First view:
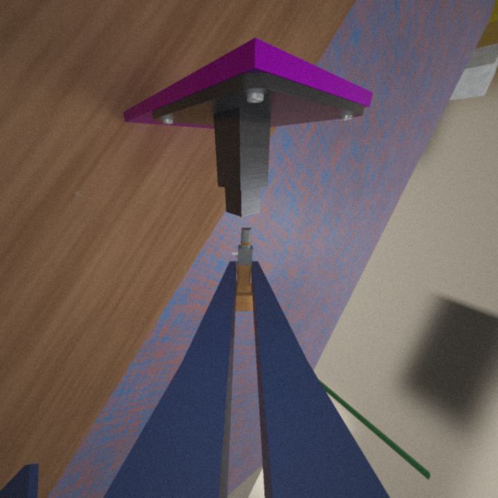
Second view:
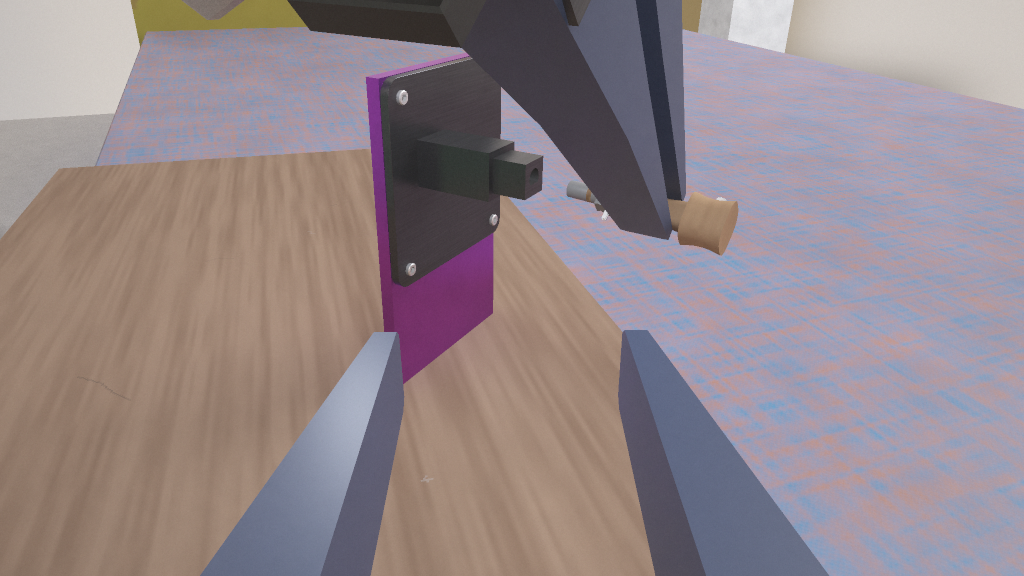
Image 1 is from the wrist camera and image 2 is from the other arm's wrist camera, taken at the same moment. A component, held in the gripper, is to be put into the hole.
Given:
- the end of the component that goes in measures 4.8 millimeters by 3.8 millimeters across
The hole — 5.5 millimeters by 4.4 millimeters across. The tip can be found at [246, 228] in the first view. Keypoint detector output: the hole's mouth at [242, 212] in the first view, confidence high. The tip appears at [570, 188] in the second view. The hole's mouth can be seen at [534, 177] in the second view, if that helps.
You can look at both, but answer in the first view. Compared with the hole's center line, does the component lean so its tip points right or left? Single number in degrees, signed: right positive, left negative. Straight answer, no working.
3
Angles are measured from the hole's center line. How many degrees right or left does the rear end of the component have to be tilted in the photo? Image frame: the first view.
3° right.
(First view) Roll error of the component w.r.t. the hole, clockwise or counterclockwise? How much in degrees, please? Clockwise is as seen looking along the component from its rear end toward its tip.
counterclockwise, 41°
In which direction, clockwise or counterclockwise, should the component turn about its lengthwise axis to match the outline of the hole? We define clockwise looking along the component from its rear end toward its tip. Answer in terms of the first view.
clockwise
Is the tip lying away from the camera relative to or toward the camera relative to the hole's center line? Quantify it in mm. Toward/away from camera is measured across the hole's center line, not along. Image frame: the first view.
away, 5 mm
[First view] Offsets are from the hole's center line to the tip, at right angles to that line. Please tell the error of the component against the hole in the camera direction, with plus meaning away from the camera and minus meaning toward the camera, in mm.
+5 mm
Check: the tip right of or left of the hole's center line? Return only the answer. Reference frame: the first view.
right
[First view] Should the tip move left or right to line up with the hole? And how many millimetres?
left, 2 mm
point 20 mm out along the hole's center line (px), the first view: [243, 253]
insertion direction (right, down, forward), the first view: [-0.01, -0.90, -0.44]
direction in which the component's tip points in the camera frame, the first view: [0.05, -0.90, -0.44]
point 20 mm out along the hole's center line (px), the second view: [599, 190]
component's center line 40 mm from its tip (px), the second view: [706, 223]
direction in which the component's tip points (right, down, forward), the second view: [-0.85, -0.29, 0.45]
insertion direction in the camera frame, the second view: [-0.87, -0.24, 0.44]
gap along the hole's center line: 9 mm
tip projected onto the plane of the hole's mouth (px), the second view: [541, 182]
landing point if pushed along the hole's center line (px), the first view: [246, 209]
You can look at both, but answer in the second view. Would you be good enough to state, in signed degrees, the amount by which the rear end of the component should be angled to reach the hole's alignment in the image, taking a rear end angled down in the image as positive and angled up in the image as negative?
-3°
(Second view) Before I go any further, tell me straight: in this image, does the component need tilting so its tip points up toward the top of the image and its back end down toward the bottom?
No
